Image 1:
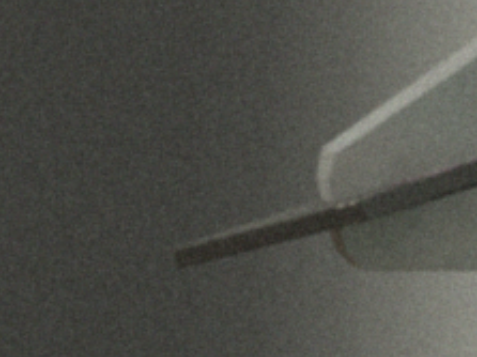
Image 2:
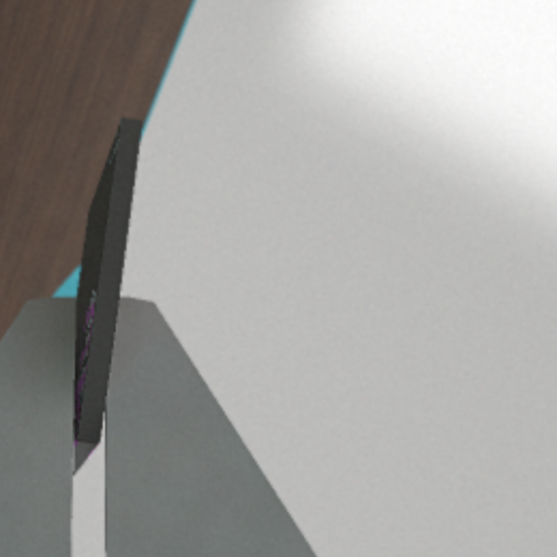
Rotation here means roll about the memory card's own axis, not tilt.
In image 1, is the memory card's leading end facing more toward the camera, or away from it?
toward
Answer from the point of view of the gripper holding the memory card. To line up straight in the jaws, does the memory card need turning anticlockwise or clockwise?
anticlockwise
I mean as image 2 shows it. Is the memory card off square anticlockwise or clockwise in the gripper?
clockwise
